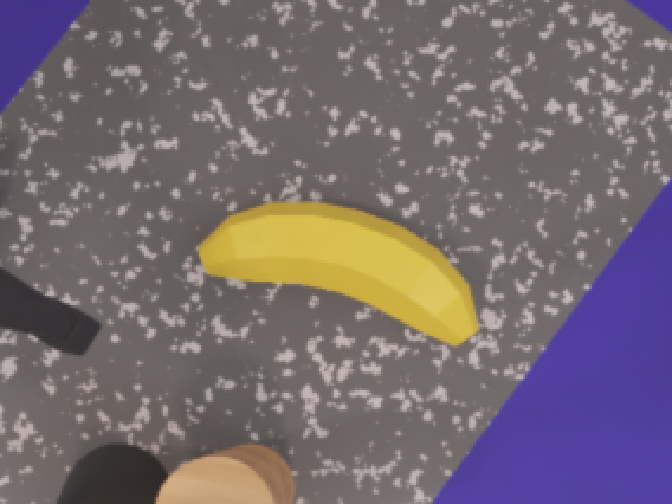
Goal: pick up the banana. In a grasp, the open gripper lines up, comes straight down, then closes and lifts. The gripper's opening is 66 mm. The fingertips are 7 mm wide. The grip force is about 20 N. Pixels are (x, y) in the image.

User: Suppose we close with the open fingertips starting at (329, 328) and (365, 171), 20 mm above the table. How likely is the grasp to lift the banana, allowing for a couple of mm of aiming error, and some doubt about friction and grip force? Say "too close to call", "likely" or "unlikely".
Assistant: too close to call
